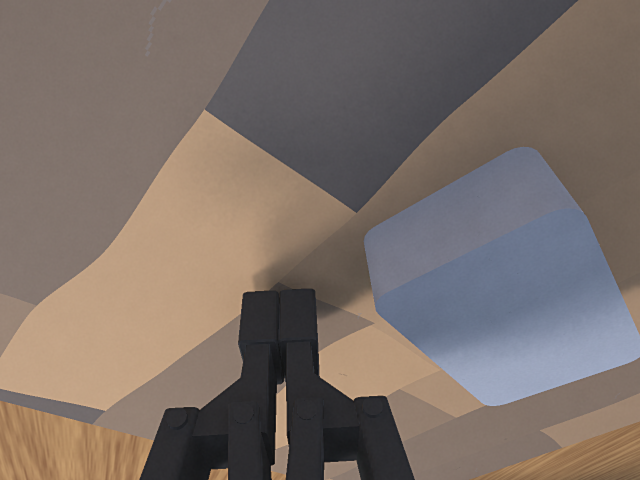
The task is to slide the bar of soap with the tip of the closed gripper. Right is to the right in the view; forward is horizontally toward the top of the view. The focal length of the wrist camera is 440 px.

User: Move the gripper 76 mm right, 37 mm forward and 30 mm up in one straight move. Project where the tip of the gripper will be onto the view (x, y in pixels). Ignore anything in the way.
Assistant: [633, 306]

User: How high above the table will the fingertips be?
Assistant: 34 mm

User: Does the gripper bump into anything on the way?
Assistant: Yes
